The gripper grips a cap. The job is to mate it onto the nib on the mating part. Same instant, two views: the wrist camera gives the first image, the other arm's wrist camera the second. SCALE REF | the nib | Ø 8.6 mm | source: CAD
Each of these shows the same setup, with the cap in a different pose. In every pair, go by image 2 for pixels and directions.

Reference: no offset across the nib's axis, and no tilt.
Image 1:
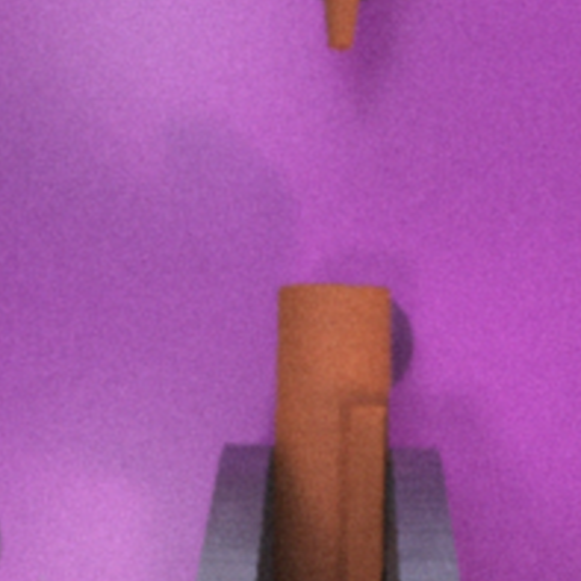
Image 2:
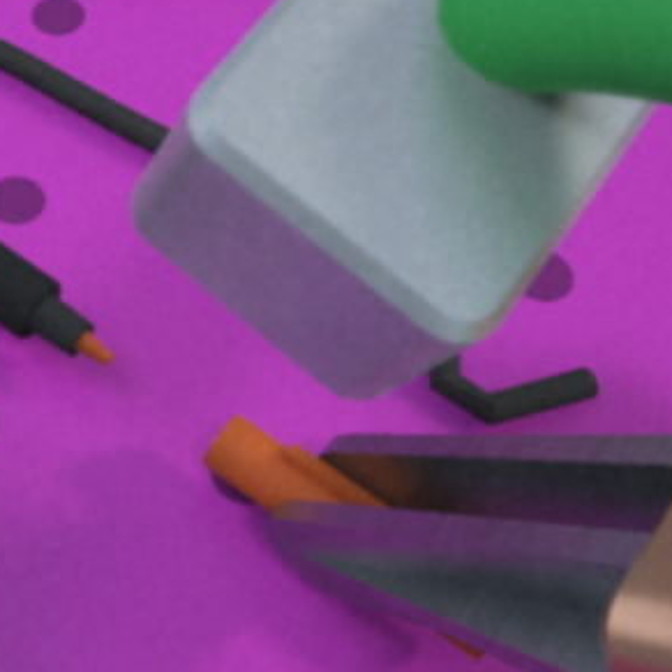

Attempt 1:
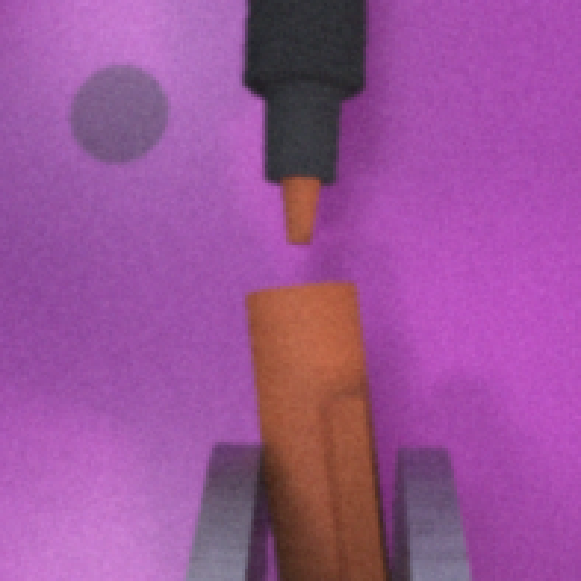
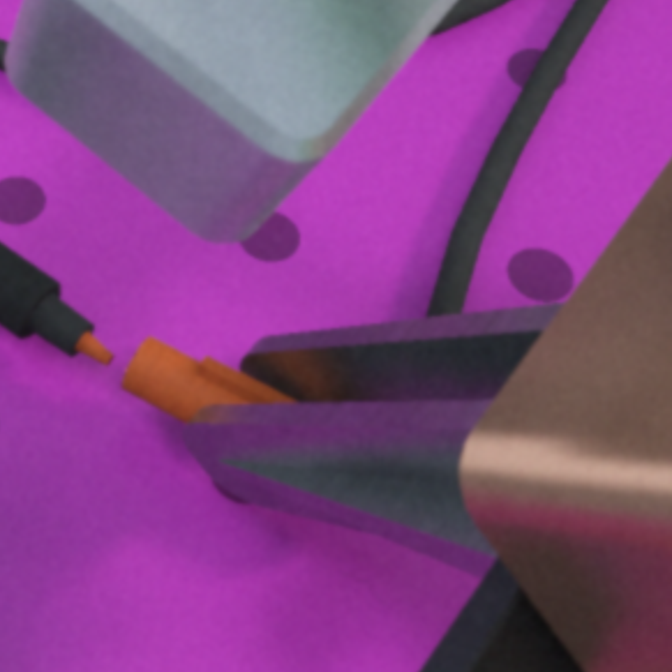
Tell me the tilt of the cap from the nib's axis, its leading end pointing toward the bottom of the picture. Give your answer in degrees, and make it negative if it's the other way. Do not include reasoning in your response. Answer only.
7
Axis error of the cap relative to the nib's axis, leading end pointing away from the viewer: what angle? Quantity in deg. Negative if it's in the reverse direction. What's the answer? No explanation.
-3
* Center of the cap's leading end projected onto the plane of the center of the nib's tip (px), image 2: (113, 346)
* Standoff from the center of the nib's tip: 0.5 cm

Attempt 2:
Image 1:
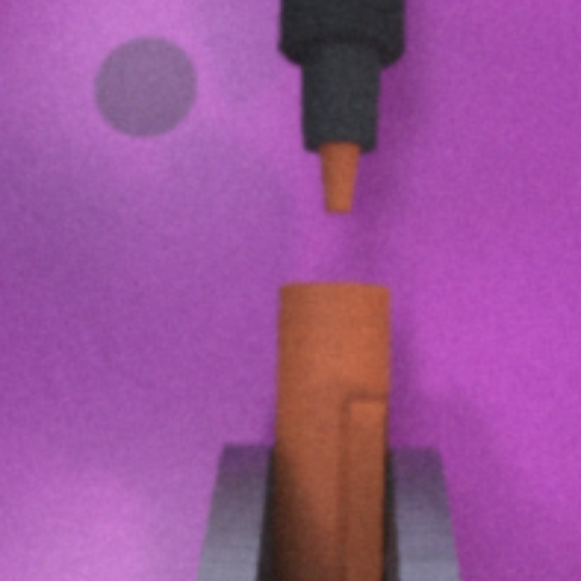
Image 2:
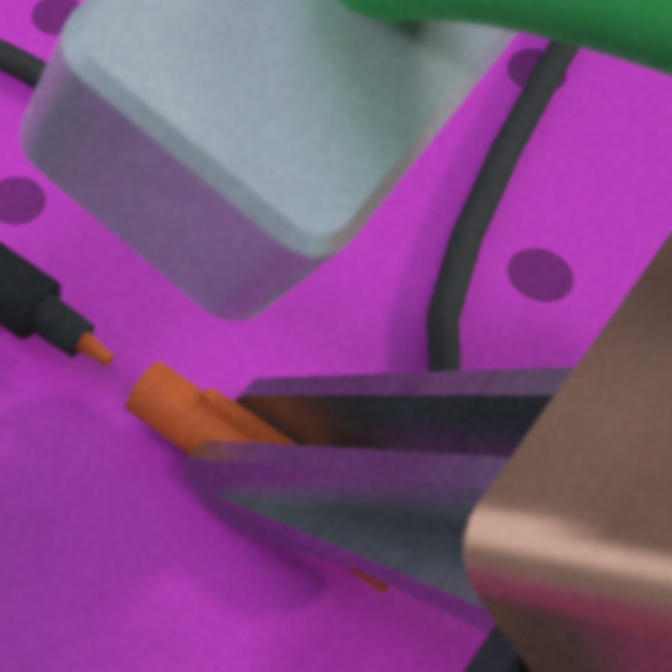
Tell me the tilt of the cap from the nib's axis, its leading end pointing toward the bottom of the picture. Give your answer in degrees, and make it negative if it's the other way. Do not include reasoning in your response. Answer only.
0
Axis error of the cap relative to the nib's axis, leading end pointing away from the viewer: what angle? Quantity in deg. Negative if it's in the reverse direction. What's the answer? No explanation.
0
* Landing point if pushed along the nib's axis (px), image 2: (109, 361)
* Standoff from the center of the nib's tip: 0.8 cm
